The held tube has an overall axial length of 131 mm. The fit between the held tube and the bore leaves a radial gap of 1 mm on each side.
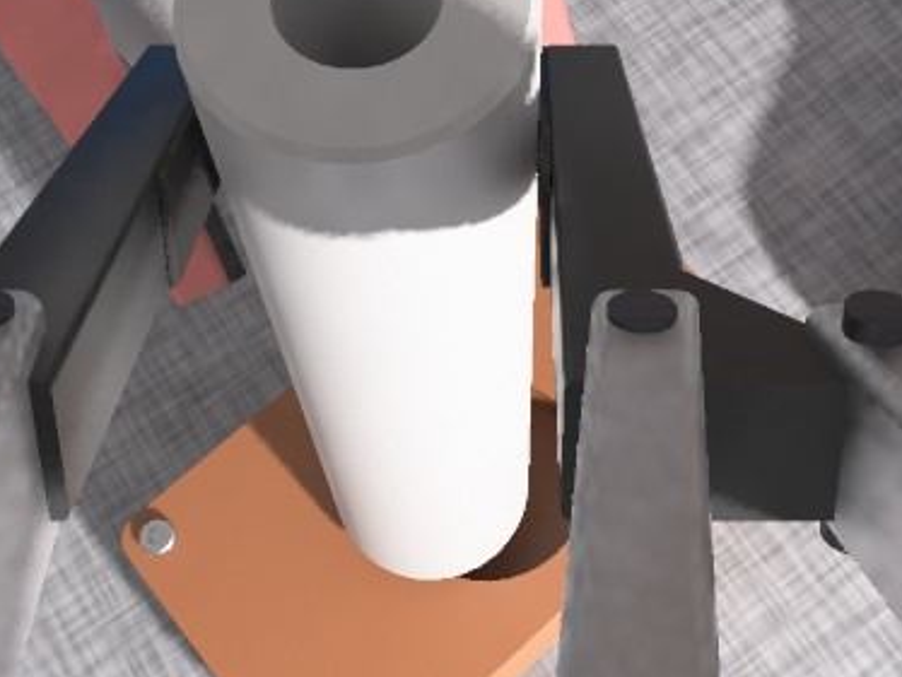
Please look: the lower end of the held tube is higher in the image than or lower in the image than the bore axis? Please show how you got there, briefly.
Lower end at (432, 482), bore at (488, 476)
Gap along the axis ≈ 2.8 mm
Pushed straight in, it lands at (434, 486)
Its miss has a component of 8.9 px down in the image
Scale that way ≈ 6.26 px/mm
Offset = 8.9 / 6.26 = 1.4 mm
Answer: Lower
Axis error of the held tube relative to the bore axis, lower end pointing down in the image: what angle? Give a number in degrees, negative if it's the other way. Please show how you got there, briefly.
Lower end at (432, 482)
50 mm back along its center line: (413, 364)
If it were straight, that would be at (385, 392)
The difference has a component of 28.1 px up in the image
At about 7.56 px/mm, that's 28.1 / 7.56 = 3.7 mm
Its back end leans asin(3.7 / 50) = 4° that way, so its lower end points down in the image
Answer: 4
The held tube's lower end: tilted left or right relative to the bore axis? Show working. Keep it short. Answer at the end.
Lower end at (432, 482)
50 mm back along its center line: (413, 364)
If it were straight, that would be at (385, 392)
The difference has a component of 27.0 px right
At about 7.73 px/mm, that's 27.0 / 7.73 = 3.5 mm
Its back end leans asin(3.5 / 50) = 4° that way, so its lower end points left
Answer: Left
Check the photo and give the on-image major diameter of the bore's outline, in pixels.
205
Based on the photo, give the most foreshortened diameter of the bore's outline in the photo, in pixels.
199
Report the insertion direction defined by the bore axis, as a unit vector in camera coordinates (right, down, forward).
[0.07, 0.45, 0.89]
